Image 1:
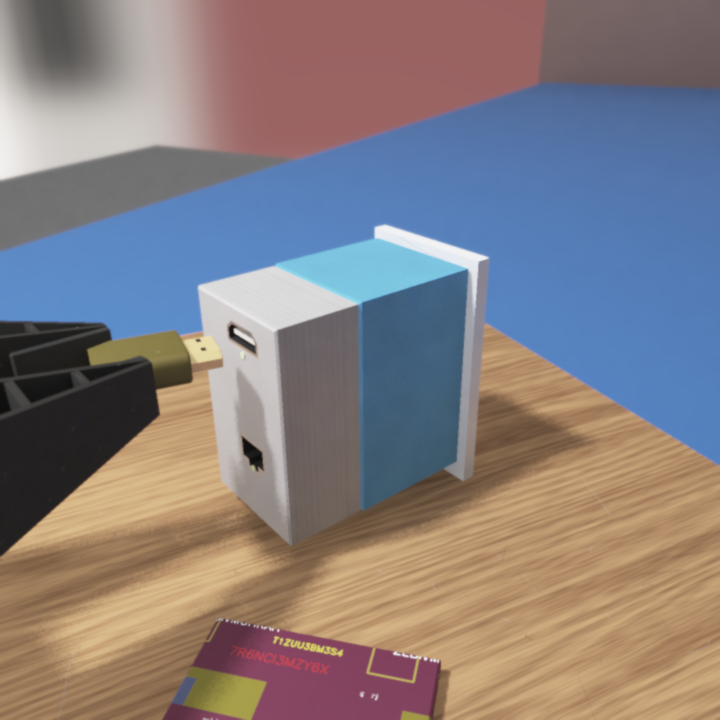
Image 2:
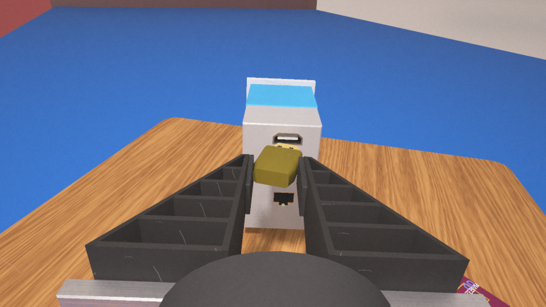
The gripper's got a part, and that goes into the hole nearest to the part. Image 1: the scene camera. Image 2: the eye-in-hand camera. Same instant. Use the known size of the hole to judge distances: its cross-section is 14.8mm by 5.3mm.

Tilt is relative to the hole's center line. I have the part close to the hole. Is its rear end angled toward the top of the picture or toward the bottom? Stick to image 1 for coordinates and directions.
Top

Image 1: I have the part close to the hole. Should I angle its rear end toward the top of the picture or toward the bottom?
Bottom

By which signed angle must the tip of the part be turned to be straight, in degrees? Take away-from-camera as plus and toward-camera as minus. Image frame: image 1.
+13°

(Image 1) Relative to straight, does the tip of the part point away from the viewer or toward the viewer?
toward

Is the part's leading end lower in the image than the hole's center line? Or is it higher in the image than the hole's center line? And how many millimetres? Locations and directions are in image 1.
lower, 1 mm

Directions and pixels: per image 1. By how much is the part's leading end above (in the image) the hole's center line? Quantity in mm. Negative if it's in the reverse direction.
-1
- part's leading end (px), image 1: (216, 349)
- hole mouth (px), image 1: (241, 337)
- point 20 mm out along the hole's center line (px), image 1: (176, 358)
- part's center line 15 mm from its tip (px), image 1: (162, 359)
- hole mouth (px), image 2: (287, 139)
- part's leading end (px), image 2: (287, 147)
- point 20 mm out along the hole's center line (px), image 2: (288, 156)
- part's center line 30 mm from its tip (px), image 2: (272, 175)
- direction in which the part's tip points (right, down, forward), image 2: [0.26, -0.43, 0.86]
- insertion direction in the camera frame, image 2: [0.01, -0.47, 0.88]
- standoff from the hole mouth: 8 mm
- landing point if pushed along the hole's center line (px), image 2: (286, 141)
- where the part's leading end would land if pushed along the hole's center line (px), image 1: (241, 341)

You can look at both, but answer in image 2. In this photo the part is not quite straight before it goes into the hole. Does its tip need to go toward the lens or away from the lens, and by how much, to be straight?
Toward the lens, 2°

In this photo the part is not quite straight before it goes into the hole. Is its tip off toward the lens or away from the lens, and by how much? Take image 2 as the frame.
Away from the lens, 2°
